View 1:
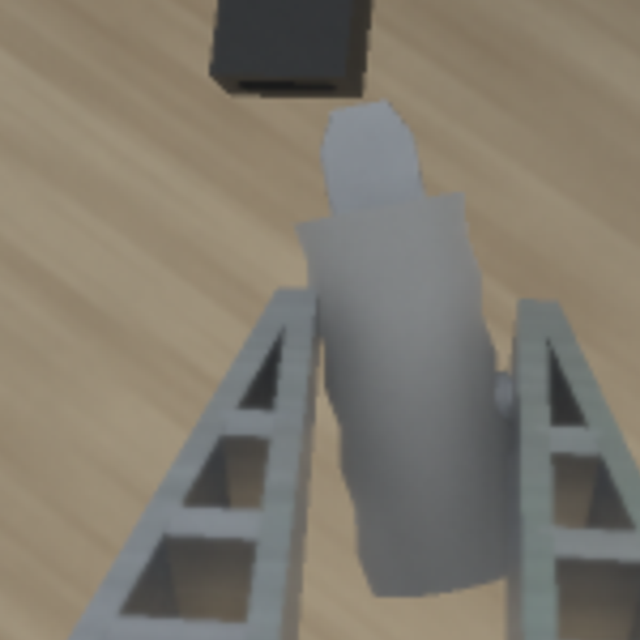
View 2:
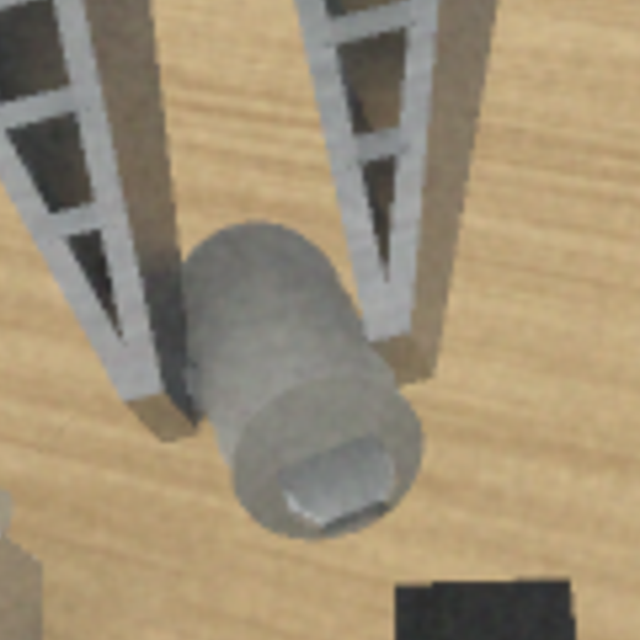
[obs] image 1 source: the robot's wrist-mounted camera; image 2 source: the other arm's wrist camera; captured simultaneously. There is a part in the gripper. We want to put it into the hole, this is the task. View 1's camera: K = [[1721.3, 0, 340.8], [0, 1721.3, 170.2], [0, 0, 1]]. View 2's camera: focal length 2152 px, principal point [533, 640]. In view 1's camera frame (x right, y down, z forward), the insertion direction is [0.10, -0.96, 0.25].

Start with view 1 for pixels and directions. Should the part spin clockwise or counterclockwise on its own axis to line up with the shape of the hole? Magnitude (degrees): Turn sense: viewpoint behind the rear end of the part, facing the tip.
counterclockwise, 15°

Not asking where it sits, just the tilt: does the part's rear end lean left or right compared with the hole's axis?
right

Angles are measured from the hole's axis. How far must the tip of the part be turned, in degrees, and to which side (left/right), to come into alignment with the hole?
17 degrees, right

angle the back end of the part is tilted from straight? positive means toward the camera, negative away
-12°

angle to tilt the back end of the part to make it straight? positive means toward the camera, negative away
+12°

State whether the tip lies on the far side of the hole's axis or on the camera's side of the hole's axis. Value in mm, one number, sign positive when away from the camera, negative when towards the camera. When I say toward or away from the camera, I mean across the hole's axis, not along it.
-7.3

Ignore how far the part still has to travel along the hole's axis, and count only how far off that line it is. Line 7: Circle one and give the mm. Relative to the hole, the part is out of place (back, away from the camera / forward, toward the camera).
Forward, toward the camera, 7.3 mm
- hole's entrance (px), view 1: [286, 86]
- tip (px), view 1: [359, 105]
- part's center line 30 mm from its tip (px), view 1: [441, 530]
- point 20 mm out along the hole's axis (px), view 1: [255, 352]
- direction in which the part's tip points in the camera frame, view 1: [-0.19, -0.98, 0.04]
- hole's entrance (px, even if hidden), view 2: [481, 609]
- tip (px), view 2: [355, 516]
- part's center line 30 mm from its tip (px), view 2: [258, 309]
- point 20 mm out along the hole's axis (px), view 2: [465, 380]
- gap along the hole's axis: 3.0 mm
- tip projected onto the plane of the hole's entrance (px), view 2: [356, 554]
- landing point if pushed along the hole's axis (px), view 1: [363, 64]

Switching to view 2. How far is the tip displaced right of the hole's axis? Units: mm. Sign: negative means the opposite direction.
-7.3

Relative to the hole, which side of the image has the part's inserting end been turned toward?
Right

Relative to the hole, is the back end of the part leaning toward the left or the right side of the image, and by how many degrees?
Toward the left side, 13 degrees
